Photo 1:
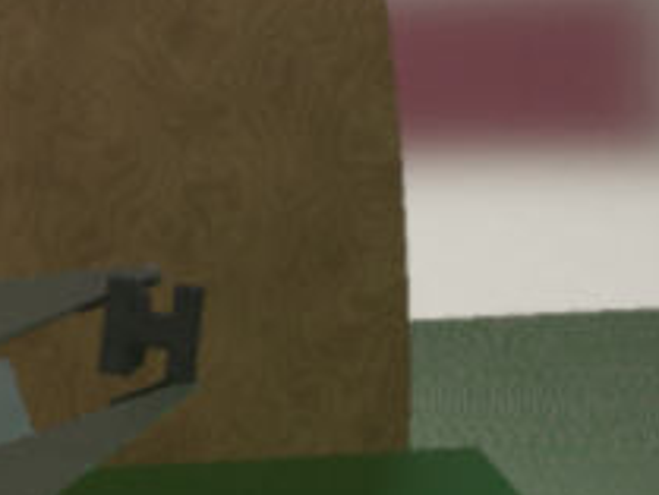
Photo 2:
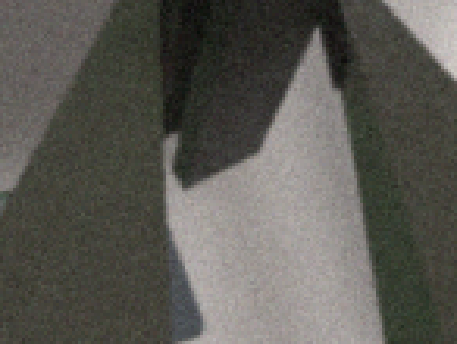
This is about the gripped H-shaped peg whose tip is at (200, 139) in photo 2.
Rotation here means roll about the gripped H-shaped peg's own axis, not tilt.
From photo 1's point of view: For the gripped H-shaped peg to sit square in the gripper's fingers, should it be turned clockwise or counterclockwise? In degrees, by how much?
Counterclockwise, 27 deg
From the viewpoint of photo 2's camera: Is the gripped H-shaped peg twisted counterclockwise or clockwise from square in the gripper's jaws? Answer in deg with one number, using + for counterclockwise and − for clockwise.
27
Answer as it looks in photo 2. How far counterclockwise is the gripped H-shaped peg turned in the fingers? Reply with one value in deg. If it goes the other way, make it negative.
27
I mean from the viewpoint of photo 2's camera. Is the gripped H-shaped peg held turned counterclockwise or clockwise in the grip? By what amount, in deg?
Counterclockwise, 27 deg
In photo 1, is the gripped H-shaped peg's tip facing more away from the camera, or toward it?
Toward
